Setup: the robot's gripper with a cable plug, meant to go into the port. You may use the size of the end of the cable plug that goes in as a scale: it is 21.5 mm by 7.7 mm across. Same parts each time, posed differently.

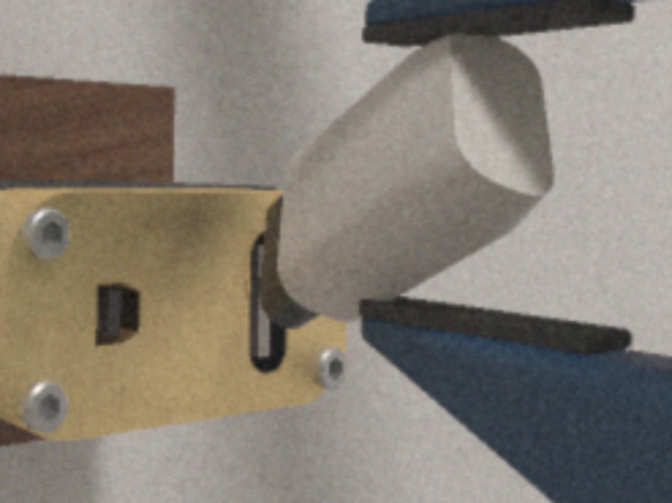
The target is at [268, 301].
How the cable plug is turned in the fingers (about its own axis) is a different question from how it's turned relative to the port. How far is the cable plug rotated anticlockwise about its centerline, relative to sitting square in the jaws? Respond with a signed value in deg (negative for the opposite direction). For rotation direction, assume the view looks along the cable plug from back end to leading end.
-25
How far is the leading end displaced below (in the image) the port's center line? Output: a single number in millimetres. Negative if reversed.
-6.1
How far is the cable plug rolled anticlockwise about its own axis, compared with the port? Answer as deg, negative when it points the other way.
-28
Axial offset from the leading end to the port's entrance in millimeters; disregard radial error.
6.9 mm

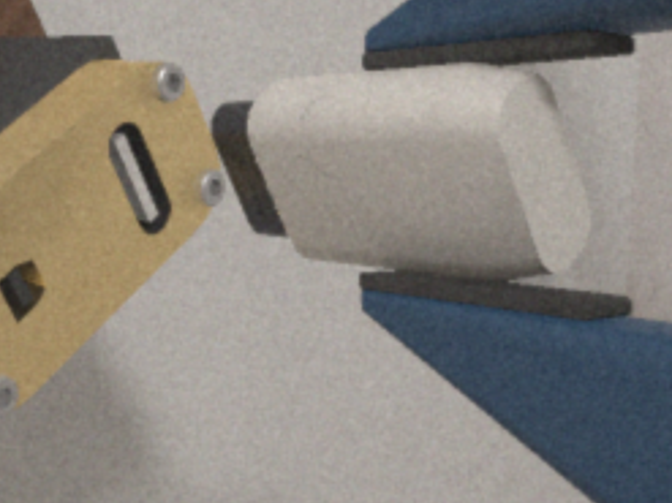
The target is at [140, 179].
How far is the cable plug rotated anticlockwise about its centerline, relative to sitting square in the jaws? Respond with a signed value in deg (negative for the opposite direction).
+32
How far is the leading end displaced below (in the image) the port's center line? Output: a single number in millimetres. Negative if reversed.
-4.0
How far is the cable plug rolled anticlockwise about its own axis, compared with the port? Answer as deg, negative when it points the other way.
-4
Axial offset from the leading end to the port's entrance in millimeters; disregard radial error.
24.1 mm

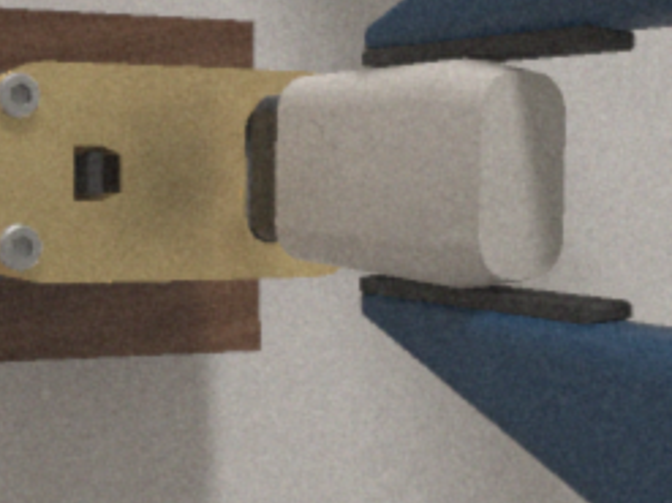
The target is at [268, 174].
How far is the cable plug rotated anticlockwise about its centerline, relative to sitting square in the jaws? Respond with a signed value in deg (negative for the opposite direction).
0
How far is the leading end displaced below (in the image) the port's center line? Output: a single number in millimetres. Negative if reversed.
-1.1
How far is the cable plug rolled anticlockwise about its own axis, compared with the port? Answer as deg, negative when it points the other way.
0
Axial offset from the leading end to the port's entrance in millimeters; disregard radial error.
10.1 mm

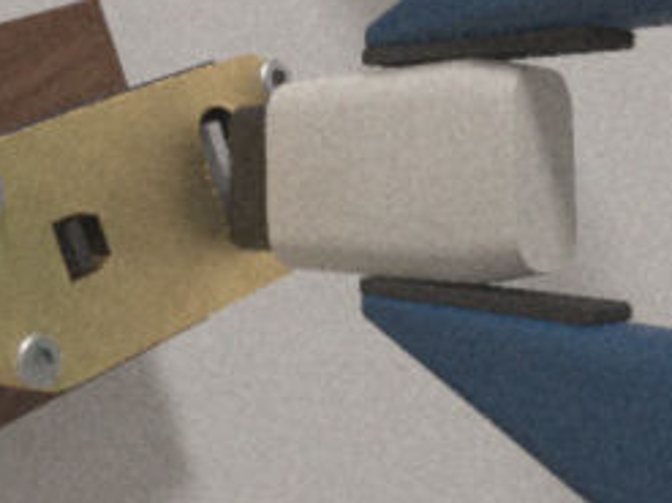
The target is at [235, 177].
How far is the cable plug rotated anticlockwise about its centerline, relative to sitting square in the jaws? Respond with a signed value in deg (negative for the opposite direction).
0
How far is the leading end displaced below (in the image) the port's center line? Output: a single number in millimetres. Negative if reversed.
+0.3
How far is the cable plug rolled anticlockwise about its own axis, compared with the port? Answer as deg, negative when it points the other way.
-18
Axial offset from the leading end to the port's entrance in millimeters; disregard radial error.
2.2 mm

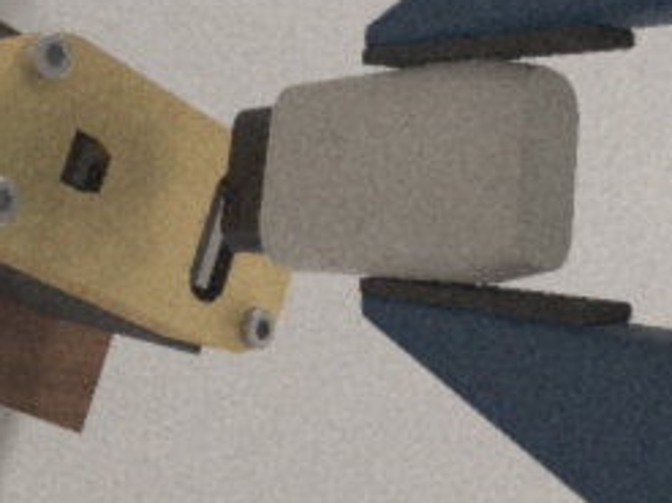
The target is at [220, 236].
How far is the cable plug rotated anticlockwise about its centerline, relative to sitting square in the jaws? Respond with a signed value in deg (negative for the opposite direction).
-12
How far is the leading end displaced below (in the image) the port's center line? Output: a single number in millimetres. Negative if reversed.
-8.9
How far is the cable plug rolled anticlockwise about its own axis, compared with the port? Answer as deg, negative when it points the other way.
+10
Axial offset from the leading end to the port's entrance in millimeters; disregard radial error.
12.1 mm

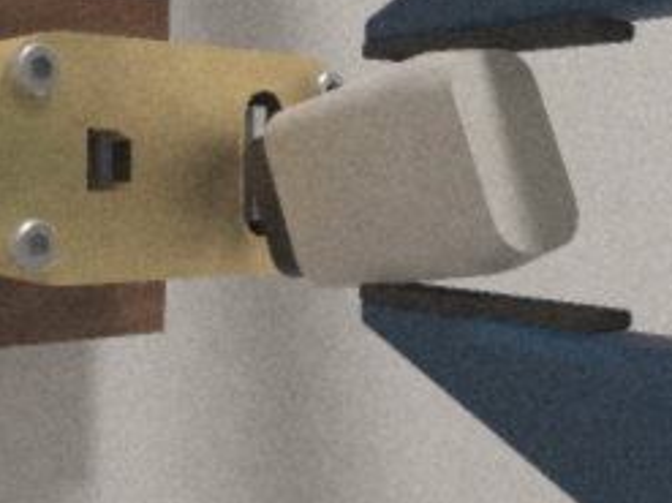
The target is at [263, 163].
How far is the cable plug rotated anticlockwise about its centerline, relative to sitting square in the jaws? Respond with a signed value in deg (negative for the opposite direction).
+11
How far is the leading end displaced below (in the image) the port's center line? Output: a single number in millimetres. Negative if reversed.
+6.3
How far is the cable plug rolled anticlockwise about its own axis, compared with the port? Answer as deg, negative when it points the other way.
+9
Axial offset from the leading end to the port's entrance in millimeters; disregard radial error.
3.0 mm

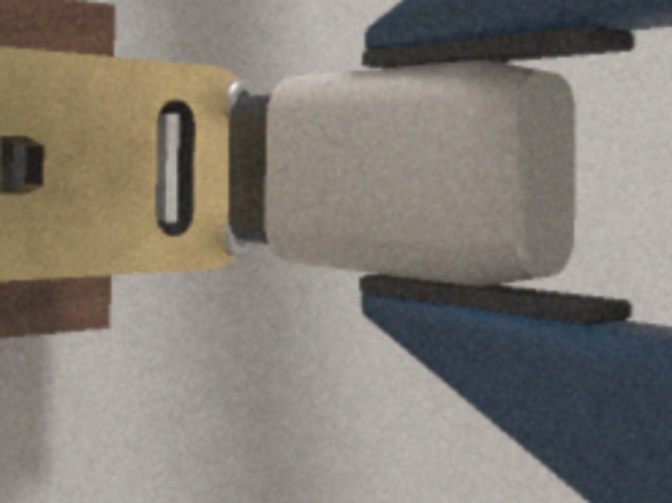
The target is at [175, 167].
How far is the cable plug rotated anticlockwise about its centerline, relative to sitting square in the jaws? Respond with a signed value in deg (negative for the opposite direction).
0
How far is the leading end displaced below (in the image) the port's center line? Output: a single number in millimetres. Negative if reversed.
0.0
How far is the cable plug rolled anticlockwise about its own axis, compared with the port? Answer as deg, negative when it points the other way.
0
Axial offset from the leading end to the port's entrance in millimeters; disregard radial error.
14.2 mm

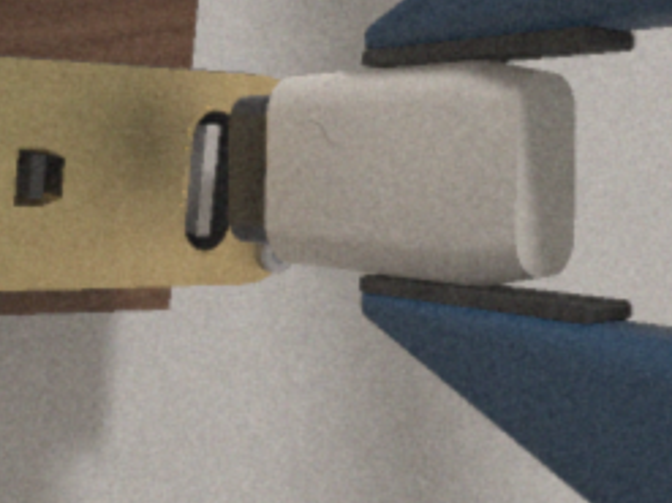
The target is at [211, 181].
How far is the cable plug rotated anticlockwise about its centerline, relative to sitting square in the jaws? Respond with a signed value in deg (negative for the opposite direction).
0
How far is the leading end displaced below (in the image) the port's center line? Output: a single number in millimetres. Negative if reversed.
-2.8
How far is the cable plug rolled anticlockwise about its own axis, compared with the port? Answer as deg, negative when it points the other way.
0
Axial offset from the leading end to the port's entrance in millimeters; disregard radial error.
8.2 mm
